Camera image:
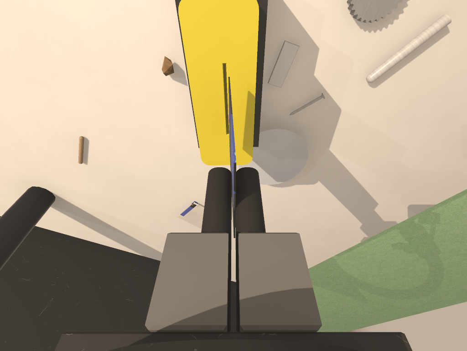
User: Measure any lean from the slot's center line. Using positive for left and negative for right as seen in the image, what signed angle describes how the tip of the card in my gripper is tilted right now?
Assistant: 2.5°
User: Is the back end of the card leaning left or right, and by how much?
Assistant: Right, 2.5°
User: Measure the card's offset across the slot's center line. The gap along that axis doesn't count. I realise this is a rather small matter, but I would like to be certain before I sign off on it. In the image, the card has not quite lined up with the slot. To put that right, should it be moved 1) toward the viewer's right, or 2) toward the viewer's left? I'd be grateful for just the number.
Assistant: 2
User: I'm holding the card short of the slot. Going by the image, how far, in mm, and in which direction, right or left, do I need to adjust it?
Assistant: 3 mm, left
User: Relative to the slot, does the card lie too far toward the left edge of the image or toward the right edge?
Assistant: It lies too far toward the right edge.
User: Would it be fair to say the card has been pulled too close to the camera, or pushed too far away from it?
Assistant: pushed
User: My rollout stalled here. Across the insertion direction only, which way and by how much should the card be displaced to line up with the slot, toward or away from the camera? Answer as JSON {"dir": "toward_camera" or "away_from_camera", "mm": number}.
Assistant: {"dir": "toward_camera", "mm": 4}
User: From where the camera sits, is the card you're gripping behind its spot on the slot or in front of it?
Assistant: Behind
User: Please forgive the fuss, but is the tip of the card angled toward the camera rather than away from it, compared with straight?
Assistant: Yes
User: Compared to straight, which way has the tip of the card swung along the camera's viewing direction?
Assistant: Toward the camera
